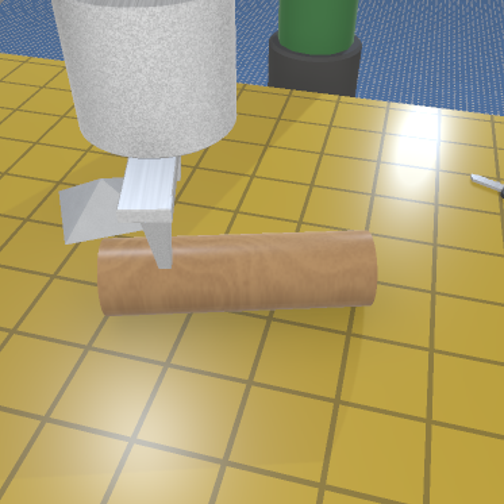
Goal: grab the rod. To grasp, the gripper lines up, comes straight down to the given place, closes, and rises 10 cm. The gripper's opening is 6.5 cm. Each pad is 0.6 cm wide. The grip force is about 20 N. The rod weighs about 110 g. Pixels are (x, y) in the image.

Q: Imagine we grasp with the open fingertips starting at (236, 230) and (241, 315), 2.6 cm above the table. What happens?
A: It's held firmly, and lifts cleanly.
